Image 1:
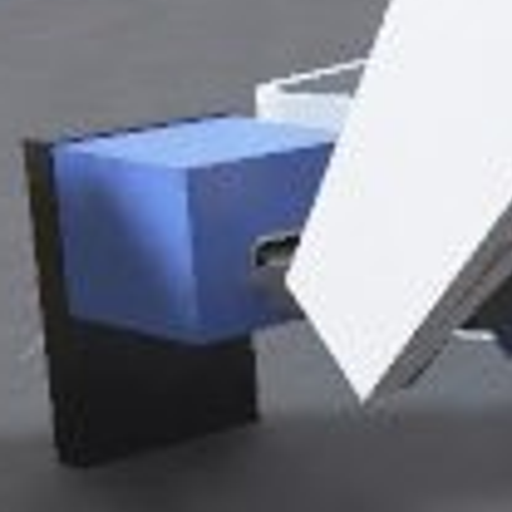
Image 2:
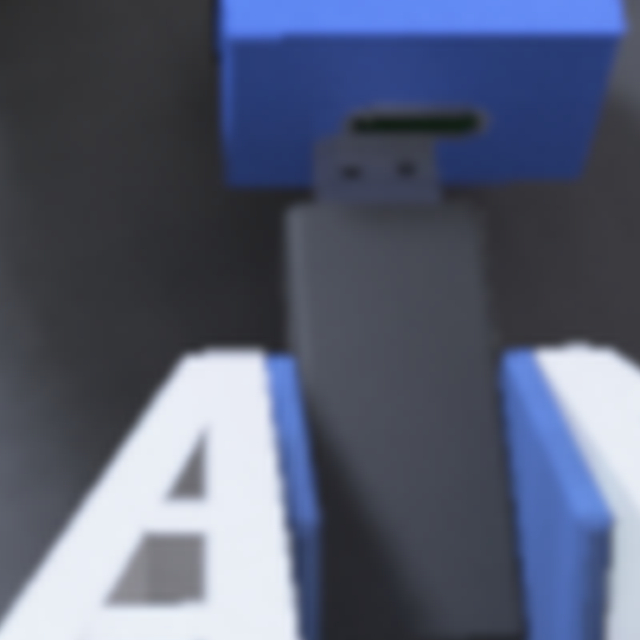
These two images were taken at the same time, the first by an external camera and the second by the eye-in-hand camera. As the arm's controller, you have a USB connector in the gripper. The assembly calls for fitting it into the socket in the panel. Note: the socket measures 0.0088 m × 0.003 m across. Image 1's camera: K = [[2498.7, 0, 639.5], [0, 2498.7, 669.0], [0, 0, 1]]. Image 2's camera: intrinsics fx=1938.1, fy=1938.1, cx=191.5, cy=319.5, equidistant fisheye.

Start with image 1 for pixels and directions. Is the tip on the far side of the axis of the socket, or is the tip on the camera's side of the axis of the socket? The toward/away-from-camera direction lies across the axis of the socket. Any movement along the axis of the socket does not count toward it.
camera's side
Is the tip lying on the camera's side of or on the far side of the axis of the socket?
camera's side
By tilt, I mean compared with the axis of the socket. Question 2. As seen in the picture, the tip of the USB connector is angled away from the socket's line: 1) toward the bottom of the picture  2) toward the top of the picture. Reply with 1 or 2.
1
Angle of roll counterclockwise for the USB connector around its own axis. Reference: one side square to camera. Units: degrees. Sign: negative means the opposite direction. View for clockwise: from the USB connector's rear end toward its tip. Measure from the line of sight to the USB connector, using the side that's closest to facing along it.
13
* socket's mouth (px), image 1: (286, 251)
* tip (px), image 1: (269, 274)
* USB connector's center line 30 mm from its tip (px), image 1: (467, 286)
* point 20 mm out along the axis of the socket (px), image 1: (415, 276)
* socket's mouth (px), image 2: (415, 123)
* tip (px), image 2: (373, 142)
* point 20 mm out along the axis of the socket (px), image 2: (438, 394)
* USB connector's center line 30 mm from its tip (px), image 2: (409, 544)
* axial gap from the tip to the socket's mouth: 0 mm
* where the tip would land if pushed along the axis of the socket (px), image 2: (373, 139)
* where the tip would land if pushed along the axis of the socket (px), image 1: (268, 274)
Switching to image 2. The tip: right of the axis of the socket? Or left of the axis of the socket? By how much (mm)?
left, 3 mm
